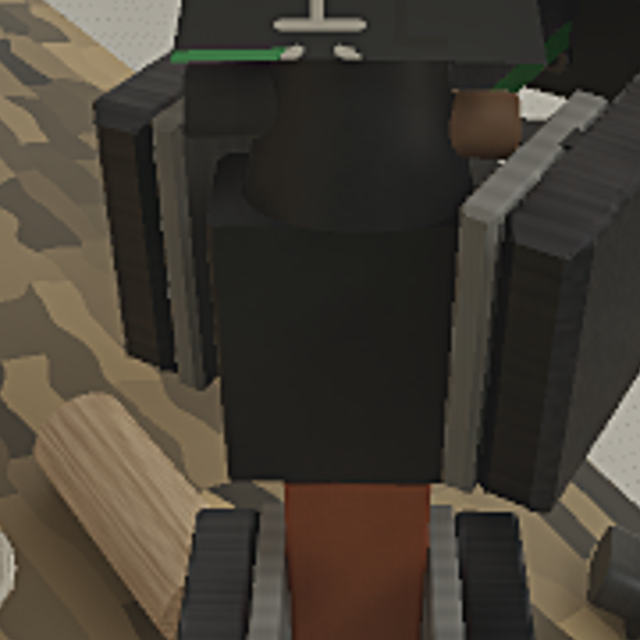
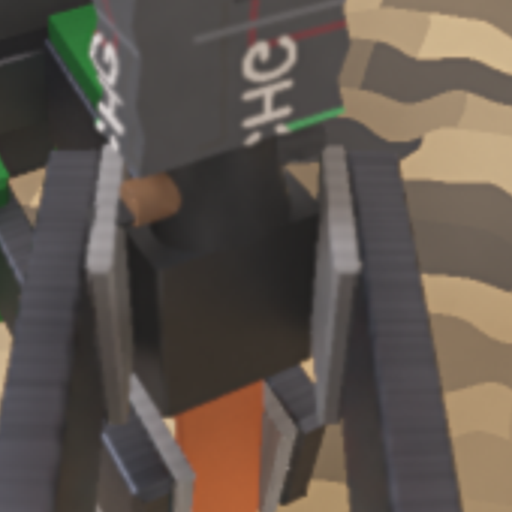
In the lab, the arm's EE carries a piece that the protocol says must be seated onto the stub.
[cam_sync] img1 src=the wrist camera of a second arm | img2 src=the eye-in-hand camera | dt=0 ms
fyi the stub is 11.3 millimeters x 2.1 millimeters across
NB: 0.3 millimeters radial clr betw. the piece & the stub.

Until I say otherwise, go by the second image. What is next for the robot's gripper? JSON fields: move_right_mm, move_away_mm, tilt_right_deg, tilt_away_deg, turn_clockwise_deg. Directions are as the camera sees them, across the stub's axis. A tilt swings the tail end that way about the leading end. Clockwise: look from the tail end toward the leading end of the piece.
{"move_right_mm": -0.1, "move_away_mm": -0.1, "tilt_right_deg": 0, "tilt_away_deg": 0, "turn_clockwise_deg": 0}

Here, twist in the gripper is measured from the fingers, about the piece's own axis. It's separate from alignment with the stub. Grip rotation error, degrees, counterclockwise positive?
+29.0°

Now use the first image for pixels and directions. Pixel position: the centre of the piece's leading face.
[356, 442]

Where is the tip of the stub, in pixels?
[357, 476]

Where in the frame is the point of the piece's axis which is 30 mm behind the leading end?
[359, 74]

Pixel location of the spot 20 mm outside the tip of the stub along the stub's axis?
[359, 258]

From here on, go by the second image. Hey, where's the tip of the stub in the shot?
[219, 384]

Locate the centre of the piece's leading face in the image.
[220, 363]

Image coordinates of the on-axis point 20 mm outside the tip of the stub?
[219, 253]

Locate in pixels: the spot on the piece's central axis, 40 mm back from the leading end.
[221, 53]

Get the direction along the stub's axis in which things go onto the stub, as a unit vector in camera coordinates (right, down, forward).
[-0.01, 0.75, 0.67]

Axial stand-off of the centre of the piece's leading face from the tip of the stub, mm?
3.5 mm

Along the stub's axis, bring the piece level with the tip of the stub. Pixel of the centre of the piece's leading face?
[220, 383]

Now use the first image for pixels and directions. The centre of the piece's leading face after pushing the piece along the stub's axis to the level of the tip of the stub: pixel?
[356, 476]
